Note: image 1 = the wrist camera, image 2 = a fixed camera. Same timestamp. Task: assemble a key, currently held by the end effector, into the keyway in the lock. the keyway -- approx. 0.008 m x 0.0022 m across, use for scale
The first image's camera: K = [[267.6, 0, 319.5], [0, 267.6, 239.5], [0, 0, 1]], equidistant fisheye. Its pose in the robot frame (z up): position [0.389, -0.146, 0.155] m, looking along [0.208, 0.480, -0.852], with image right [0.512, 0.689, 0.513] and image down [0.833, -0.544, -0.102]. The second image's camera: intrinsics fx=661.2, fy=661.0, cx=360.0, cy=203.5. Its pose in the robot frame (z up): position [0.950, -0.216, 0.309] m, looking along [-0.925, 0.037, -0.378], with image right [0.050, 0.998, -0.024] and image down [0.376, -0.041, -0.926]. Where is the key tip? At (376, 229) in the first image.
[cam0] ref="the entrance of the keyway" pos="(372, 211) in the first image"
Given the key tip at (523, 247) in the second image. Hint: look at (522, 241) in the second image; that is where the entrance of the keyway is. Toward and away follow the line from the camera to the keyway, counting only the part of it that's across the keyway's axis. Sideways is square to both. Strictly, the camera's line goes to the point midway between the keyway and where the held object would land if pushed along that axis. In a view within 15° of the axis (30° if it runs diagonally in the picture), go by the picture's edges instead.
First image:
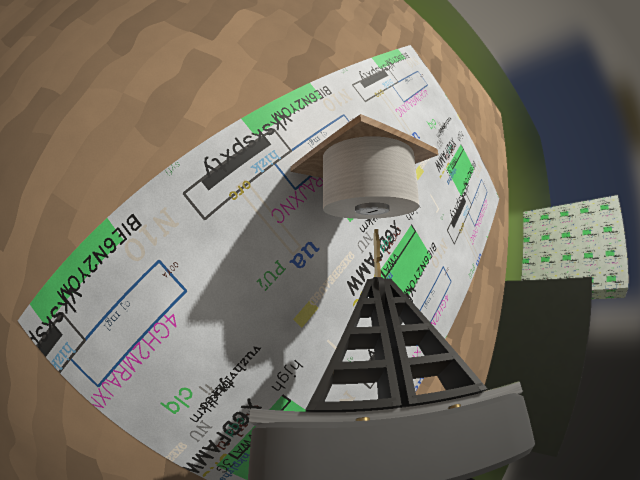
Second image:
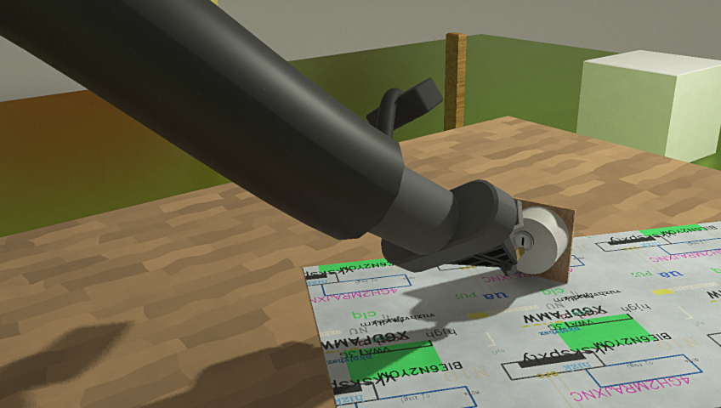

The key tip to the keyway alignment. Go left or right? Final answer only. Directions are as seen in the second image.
Left
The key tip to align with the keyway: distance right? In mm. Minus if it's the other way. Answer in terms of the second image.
-4
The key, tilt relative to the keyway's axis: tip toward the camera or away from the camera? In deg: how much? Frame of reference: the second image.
1° away
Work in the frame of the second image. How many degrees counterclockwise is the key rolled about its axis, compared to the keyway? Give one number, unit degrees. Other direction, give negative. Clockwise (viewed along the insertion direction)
31
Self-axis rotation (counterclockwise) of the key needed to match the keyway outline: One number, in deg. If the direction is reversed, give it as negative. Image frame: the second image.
-31
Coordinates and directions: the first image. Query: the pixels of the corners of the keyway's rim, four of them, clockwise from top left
(366, 212), (376, 209), (378, 210), (369, 213)
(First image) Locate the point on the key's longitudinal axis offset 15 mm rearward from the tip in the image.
(377, 256)
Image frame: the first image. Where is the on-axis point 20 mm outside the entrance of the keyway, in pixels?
(373, 248)
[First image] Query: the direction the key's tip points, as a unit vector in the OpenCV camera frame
[-0.01, -0.99, 0.13]
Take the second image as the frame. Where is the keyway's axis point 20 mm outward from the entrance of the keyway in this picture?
(514, 249)
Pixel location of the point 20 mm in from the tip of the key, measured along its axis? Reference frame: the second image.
(514, 256)
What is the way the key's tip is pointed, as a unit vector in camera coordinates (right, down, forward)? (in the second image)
[0.55, -0.31, 0.77]
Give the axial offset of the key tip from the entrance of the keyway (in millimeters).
9
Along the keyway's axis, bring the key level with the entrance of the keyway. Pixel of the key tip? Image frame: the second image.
(526, 244)
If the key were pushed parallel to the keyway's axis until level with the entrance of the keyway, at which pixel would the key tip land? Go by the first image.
(375, 212)
